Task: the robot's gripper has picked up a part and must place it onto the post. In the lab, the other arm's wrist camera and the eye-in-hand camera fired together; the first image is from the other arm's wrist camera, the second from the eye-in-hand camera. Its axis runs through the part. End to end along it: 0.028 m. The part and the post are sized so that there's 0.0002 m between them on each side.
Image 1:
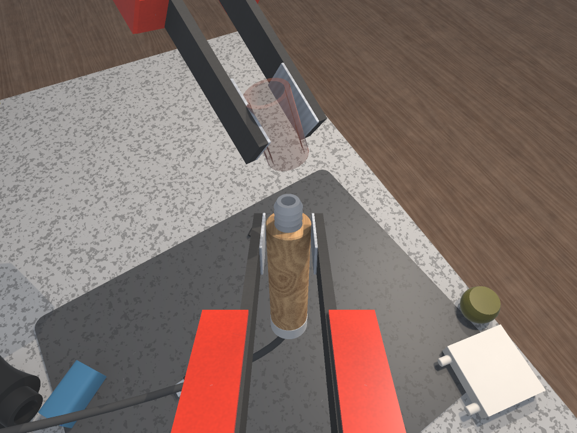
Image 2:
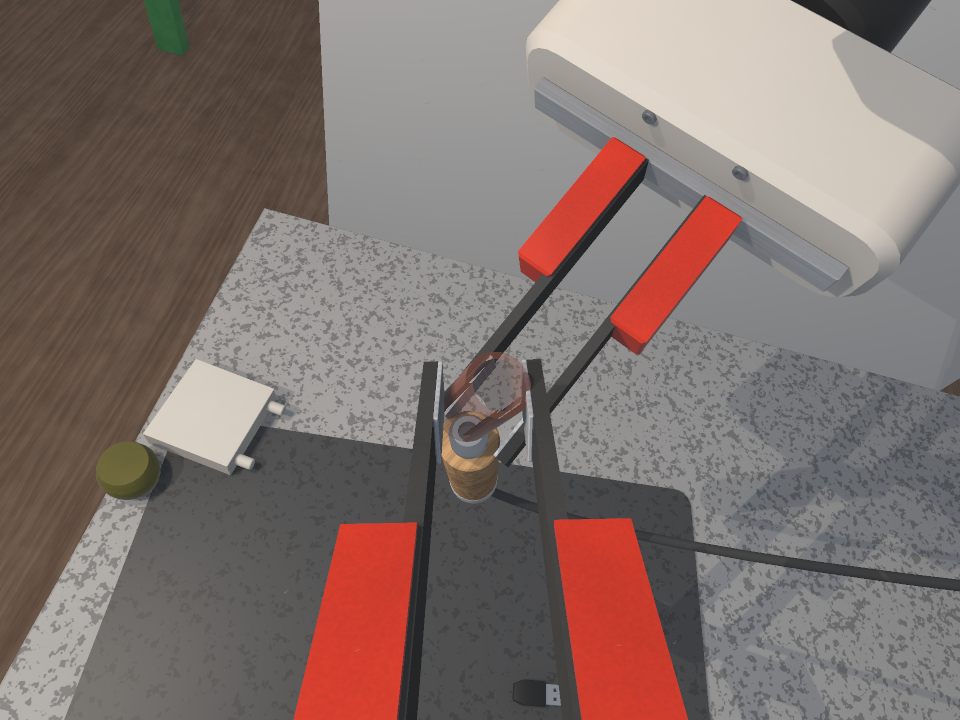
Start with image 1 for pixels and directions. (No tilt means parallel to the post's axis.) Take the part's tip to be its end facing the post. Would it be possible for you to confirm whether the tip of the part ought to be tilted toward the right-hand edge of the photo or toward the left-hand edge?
It ought to be tilted toward the left-hand edge.
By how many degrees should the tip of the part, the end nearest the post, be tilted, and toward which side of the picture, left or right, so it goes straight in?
14° to the left
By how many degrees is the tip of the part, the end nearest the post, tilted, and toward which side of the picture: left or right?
14° to the right
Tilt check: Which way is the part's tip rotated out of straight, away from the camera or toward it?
The tip is rotated 10° away from the camera.
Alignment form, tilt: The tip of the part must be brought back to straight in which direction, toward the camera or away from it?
The tip must be brought back 10° toward the camera.
